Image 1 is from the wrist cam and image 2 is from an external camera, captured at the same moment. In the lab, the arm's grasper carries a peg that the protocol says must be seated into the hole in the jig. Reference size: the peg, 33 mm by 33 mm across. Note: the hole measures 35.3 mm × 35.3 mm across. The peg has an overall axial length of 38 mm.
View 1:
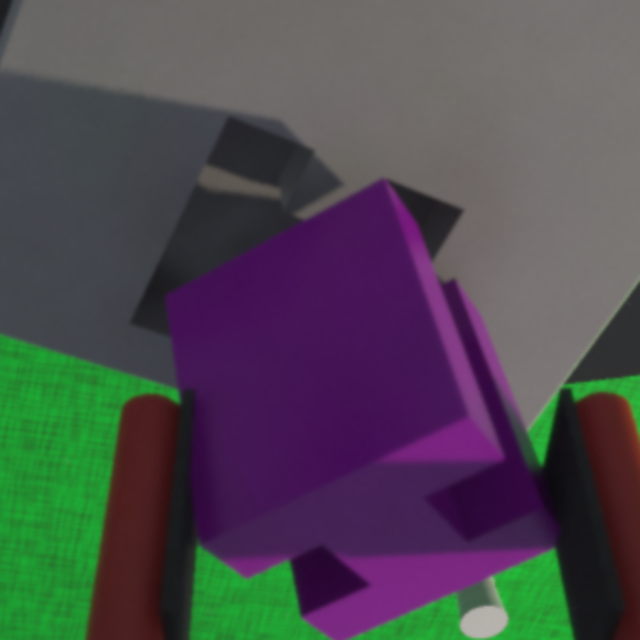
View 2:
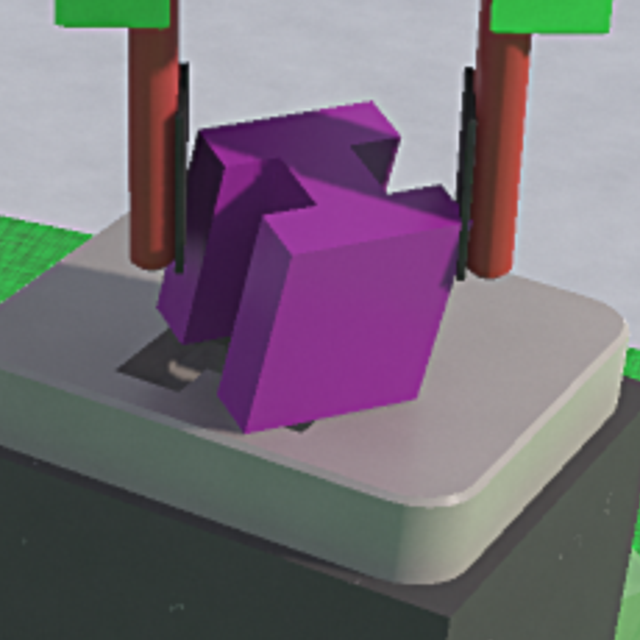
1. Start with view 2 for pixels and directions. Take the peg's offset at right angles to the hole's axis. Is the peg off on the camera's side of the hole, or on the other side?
the camera's side
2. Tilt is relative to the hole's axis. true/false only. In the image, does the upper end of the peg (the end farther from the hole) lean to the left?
false
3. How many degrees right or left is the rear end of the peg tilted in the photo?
6.3° right.
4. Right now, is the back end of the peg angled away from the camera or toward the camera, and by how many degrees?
Toward the camera, 11.6 degrees
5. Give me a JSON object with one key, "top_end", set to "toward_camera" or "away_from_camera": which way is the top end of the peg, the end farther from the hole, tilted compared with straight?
{"top_end": "toward_camera"}
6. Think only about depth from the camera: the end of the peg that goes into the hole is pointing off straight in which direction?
Away from the camera
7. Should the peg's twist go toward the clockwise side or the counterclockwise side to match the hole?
counterclockwise
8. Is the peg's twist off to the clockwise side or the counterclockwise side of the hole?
clockwise
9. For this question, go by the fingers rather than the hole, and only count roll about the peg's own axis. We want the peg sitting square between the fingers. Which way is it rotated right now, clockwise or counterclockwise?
Right now it's rotated counterclockwise, by 29.2°.
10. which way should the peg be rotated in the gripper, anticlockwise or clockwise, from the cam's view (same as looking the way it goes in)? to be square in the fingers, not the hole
clockwise
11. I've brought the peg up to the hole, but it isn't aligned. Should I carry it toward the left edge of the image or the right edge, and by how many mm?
The left edge, 5 mm
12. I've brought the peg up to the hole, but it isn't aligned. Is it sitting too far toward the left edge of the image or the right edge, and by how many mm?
The right edge, 5 mm
